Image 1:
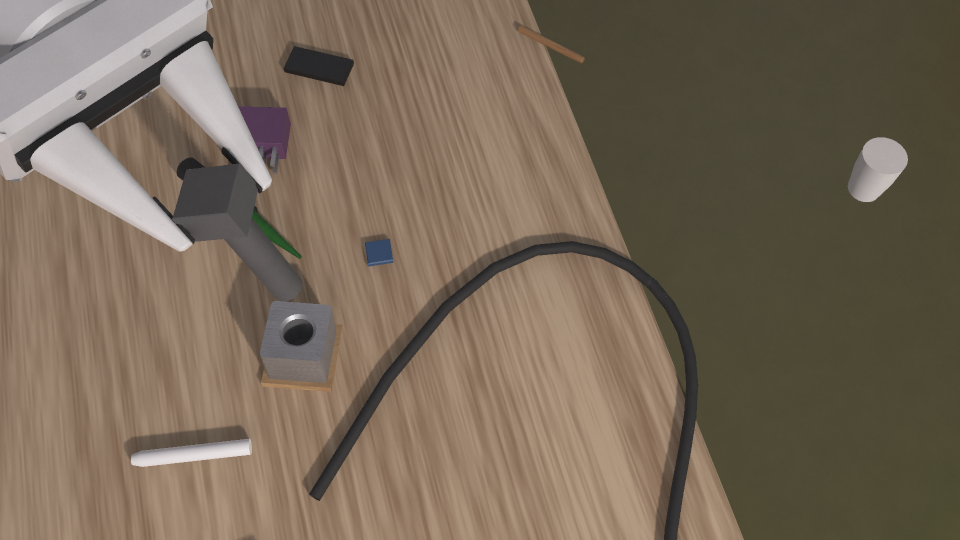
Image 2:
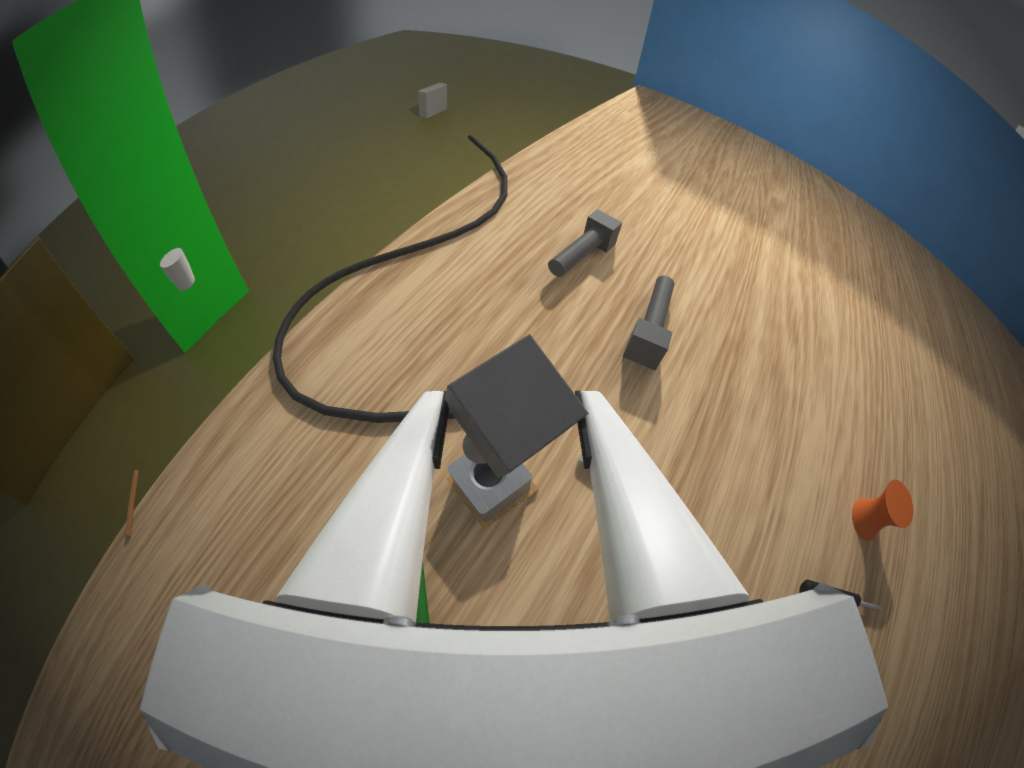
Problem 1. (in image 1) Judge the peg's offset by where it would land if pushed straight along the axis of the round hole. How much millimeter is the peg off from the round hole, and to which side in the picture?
0.9 mm to the right
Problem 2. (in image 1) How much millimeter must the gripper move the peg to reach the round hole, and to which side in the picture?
0.9 mm to the left
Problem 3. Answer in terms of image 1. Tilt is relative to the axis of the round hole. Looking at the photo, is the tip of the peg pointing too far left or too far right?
It's pointing too far right.
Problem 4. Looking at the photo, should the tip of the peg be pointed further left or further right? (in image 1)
It should be pointed further left.
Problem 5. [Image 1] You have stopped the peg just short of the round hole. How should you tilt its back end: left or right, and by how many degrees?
Right, 16°
